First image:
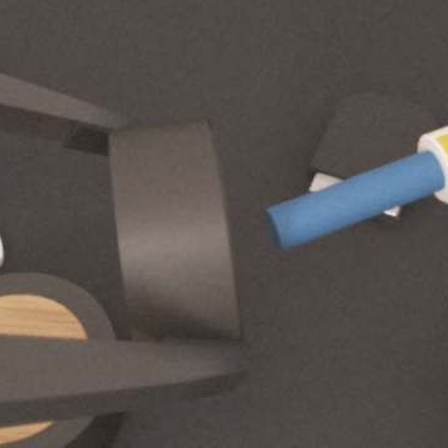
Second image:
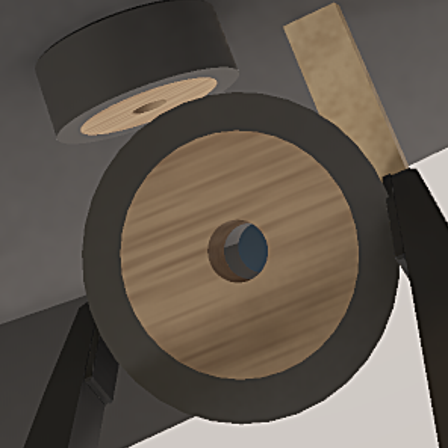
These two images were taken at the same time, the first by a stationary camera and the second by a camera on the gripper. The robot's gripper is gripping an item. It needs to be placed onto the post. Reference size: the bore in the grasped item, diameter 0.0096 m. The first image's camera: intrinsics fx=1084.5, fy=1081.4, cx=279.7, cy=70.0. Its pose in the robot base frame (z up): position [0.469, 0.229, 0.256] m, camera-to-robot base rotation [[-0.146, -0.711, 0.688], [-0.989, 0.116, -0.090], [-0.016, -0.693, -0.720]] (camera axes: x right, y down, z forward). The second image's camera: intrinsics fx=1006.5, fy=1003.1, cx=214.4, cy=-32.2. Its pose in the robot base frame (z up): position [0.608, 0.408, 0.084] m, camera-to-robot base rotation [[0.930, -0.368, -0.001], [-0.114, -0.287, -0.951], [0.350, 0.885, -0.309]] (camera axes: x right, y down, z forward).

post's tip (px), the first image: (272, 230)
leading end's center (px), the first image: (226, 241)
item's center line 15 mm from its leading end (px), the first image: (151, 252)
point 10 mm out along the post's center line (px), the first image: (226, 247)
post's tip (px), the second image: (261, 247)
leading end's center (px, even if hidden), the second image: (251, 250)
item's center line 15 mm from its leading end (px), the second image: (241, 250)
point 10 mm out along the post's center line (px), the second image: (242, 251)
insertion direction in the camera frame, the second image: [0.36, 0.18, 0.92]
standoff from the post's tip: 0.0095 m
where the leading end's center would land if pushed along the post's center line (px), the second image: (267, 246)
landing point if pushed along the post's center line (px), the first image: (270, 224)

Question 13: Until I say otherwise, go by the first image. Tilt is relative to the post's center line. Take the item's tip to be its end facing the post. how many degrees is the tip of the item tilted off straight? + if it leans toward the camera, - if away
+7°

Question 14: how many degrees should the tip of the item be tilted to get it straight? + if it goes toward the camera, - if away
-7°

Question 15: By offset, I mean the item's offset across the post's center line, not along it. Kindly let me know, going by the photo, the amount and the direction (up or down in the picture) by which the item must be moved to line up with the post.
Down, 1.3 mm

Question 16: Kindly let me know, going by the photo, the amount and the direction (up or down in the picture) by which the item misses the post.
Up, 1.3 mm
